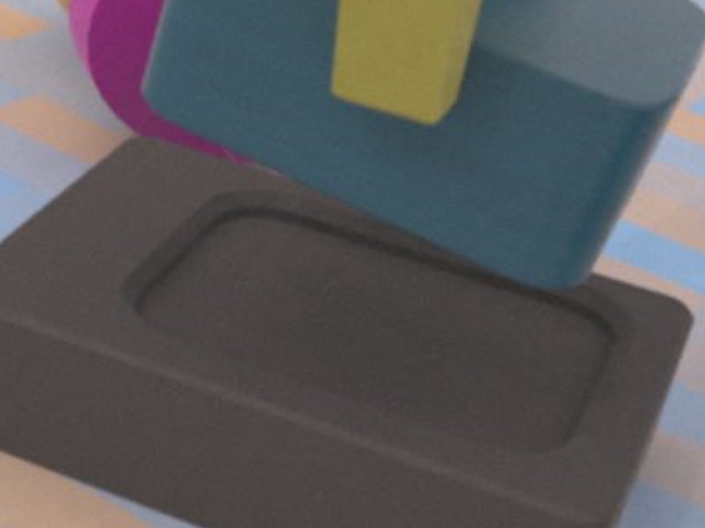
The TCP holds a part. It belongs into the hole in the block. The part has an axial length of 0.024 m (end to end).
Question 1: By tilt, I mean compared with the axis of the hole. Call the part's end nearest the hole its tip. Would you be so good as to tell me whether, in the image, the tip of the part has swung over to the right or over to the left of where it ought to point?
It has swung 8.1° over to the left.

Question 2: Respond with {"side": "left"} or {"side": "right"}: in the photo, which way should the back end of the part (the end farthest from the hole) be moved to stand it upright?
{"side": "left"}

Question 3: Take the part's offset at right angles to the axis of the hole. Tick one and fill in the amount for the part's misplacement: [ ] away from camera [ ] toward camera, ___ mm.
Toward camera, 4.8 mm

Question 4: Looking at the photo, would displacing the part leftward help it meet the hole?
No
